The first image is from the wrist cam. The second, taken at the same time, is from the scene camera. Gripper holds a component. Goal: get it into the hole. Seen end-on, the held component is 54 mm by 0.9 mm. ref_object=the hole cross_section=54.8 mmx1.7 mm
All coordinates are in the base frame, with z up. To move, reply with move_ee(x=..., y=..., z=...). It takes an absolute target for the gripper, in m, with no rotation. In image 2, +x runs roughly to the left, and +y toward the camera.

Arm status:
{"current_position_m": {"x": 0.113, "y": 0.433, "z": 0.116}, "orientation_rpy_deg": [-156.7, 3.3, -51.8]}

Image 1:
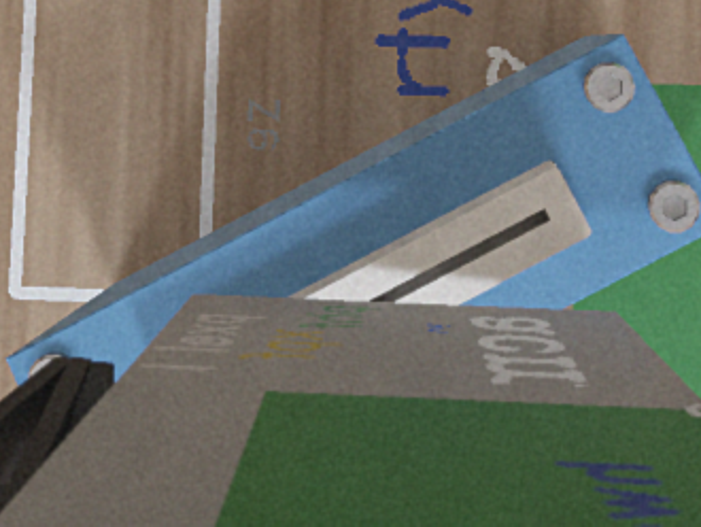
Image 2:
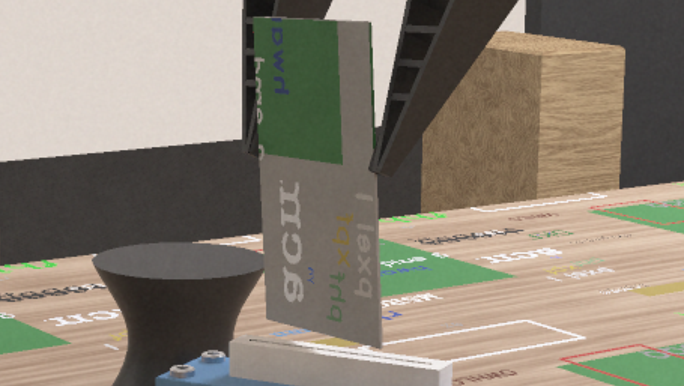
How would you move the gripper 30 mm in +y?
move_ee(x=0.113, y=0.463, z=0.116)

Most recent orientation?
[-156.7, 3.3, -51.8]
